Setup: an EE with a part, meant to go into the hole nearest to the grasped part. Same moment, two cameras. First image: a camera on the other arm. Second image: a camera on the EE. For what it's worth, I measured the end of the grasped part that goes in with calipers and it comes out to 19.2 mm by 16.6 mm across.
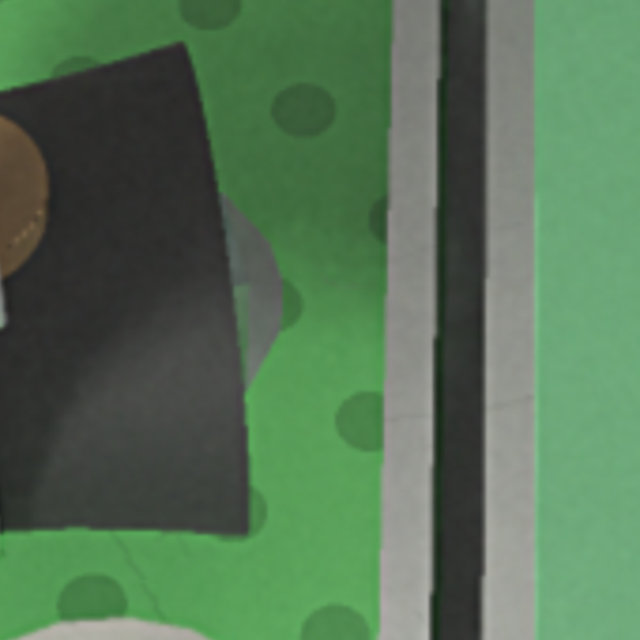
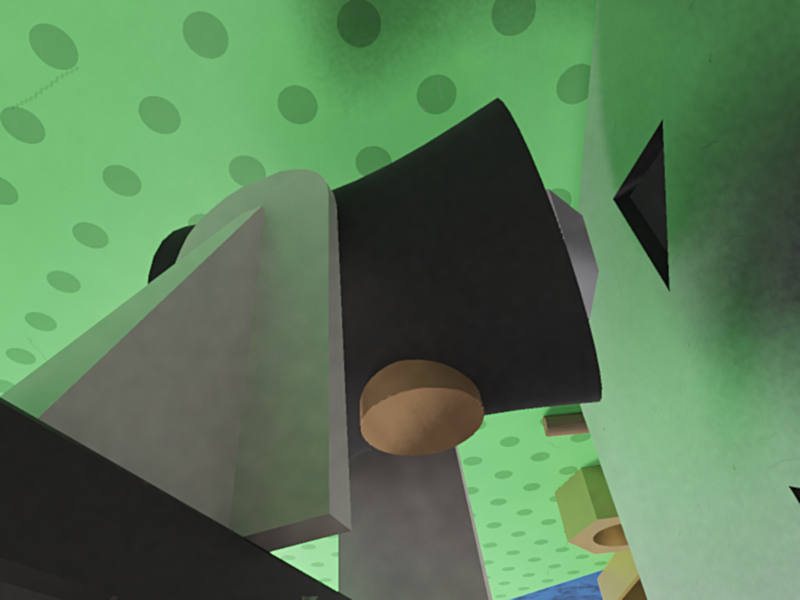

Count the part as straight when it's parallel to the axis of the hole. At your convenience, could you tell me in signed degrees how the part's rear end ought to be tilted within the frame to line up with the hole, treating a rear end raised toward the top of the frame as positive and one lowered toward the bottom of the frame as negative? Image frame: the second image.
+11°

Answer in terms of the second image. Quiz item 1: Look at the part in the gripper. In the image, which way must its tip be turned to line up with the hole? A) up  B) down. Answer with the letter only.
B

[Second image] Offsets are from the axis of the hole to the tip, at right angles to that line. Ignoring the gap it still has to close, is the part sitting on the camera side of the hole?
Yes

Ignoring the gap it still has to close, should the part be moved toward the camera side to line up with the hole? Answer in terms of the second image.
No

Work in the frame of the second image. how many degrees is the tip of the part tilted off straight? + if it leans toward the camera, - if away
+4°

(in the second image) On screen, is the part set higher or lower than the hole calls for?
lower

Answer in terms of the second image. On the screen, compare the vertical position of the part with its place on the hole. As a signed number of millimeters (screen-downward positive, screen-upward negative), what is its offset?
+4 mm

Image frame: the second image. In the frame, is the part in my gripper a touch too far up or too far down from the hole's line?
down
